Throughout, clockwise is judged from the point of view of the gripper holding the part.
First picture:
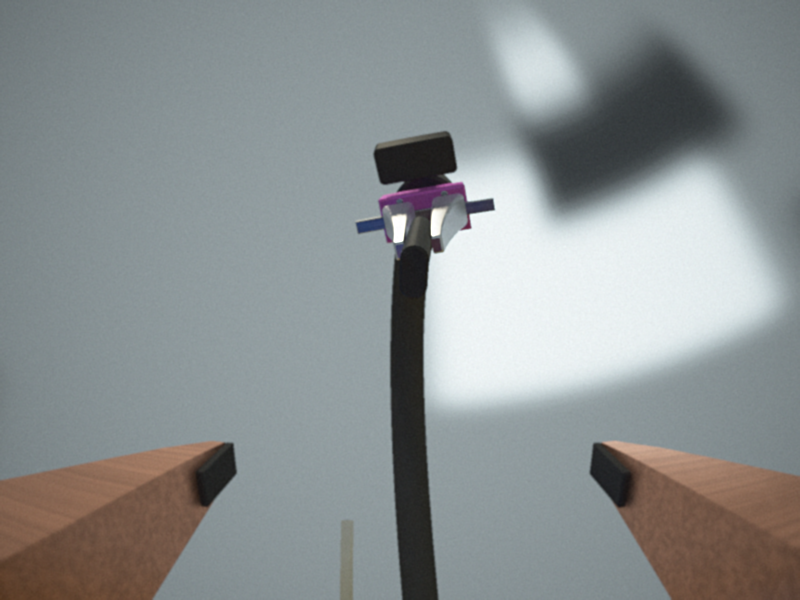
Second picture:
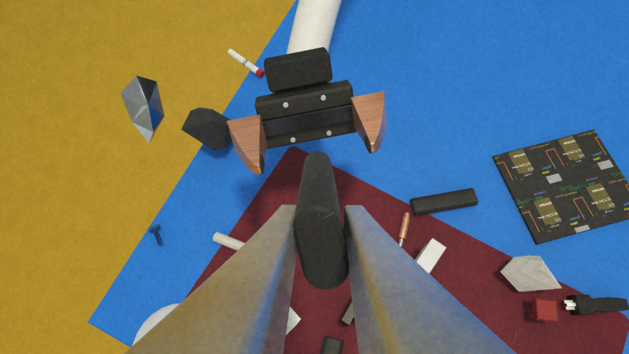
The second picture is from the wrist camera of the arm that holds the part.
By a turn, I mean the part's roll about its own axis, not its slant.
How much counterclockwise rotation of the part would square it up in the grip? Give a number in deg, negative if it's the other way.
-13

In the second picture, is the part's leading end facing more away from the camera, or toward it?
Away

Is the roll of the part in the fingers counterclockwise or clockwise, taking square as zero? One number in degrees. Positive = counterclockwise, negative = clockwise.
+13
